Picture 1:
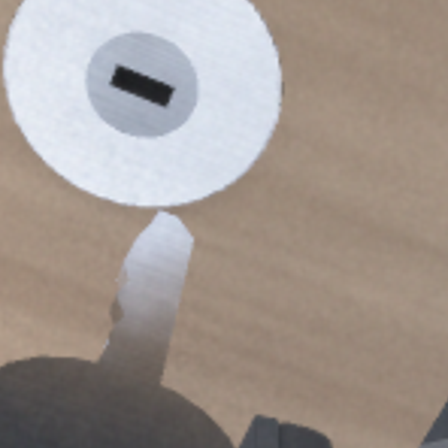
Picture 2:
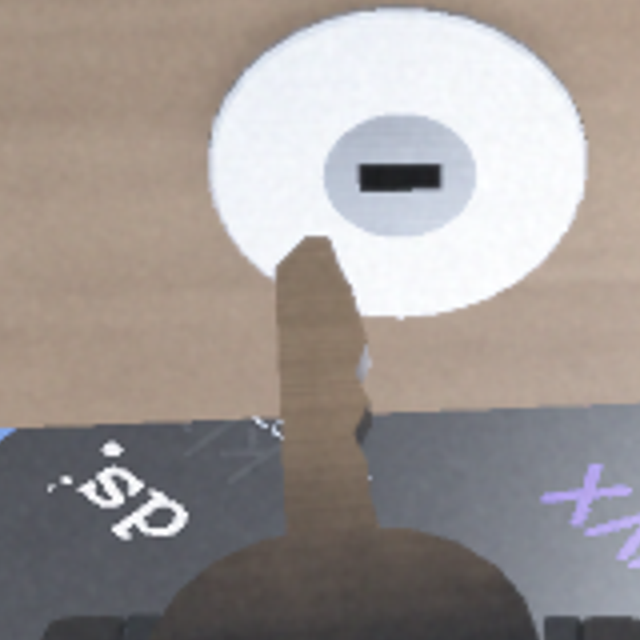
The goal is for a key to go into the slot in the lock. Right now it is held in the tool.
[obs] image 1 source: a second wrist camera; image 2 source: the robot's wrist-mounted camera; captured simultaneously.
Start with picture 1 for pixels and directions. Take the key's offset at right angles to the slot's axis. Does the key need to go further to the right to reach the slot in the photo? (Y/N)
N
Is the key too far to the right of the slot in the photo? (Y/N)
Y
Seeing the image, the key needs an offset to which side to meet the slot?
The left
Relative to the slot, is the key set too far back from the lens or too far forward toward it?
Too far back from the lens, 6 mm.
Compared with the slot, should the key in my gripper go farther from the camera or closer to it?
It should go closer to the camera.
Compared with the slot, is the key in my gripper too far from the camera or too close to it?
It's too far from the camera.
